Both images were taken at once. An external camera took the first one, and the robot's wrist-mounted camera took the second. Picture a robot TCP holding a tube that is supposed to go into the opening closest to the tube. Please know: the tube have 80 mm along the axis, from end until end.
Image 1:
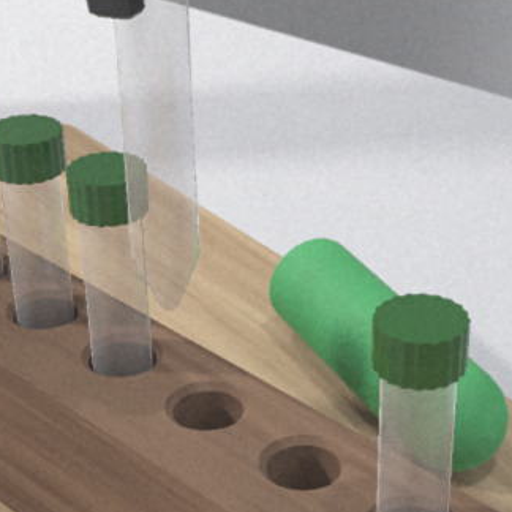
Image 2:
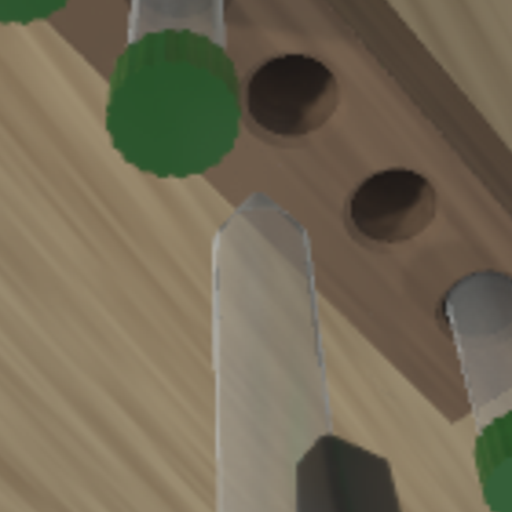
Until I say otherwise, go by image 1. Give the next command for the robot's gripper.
Shift the tube 6.5 mm to the right and 2.6 mm away from the viewer. Then push it straight in.
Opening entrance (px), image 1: [207, 405]
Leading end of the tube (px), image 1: [169, 306]
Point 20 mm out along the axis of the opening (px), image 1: [203, 322]
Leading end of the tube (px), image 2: [257, 201]
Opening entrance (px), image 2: [293, 100]
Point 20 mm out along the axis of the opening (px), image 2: [301, 165]
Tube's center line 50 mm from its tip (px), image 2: [275, 445]
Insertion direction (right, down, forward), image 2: [-0.04, -0.54, 0.84]
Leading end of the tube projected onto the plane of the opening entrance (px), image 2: [251, 114]
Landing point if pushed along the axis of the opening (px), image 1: [176, 414]
